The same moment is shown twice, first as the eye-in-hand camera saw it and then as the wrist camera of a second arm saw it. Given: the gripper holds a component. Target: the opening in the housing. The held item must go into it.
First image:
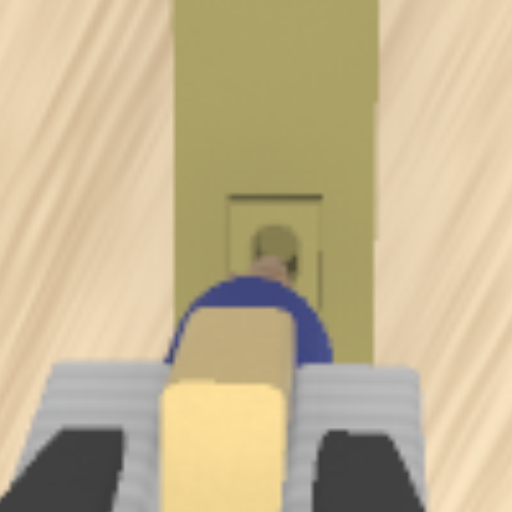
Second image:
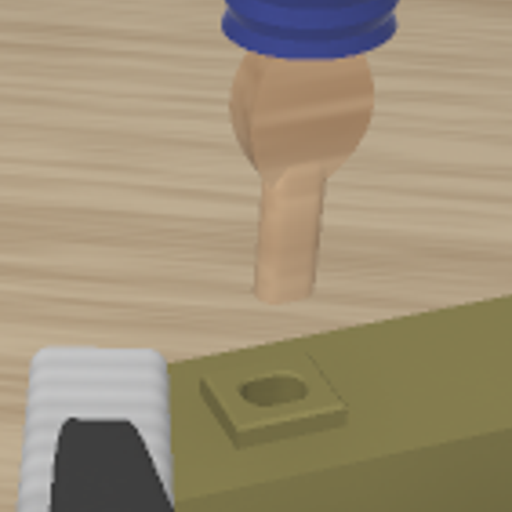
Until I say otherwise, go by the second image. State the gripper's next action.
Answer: It's lined up and straight, so guide it straight in.
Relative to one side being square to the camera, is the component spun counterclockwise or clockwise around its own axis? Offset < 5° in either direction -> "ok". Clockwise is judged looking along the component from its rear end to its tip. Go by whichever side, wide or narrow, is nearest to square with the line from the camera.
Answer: counterclockwise
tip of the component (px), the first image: (268, 286)
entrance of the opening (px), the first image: (274, 258)
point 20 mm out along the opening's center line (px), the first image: (263, 309)
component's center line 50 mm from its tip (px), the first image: (233, 461)
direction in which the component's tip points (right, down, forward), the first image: [0.03, -0.25, 0.97]
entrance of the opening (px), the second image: (274, 388)
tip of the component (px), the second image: (283, 291)
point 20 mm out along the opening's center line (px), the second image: (290, 216)
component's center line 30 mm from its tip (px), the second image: (310, 7)
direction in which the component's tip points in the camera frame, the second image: [-0.02, 0.82, 0.57]
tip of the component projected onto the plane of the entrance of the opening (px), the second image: (274, 388)
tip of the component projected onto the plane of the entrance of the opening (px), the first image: (274, 258)
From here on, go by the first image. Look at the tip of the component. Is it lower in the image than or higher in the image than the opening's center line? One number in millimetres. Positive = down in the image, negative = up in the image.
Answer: 0
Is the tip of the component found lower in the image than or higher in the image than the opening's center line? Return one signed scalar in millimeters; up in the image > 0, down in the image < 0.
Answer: 0
